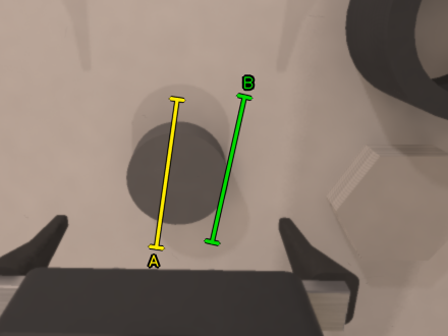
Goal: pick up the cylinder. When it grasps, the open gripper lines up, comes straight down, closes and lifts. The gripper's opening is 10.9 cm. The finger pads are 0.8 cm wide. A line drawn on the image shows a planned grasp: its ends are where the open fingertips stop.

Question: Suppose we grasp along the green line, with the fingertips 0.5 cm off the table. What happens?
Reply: It slips out as the fingers close.
